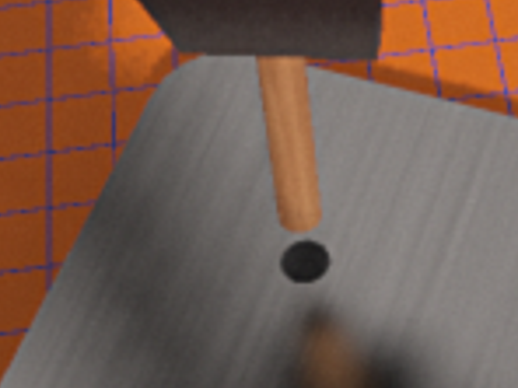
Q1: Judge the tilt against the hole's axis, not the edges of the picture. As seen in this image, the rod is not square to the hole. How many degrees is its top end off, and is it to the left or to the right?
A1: 2 degrees, to the right
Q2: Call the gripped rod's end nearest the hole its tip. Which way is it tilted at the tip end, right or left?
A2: left
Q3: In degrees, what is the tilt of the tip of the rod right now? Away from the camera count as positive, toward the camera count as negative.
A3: -8°
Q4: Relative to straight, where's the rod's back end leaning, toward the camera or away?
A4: It's leaning away from the camera.
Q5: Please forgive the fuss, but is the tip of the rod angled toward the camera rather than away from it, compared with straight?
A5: Yes
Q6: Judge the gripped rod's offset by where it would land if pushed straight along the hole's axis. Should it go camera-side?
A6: No.
